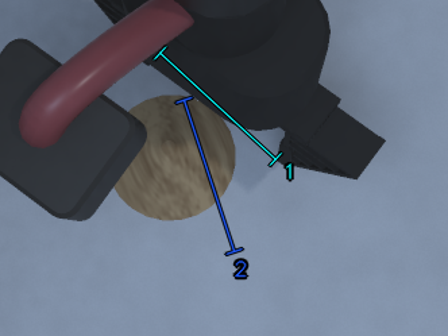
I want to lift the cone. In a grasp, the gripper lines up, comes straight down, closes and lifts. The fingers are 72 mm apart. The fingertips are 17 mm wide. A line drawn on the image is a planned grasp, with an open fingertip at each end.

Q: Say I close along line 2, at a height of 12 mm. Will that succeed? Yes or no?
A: No
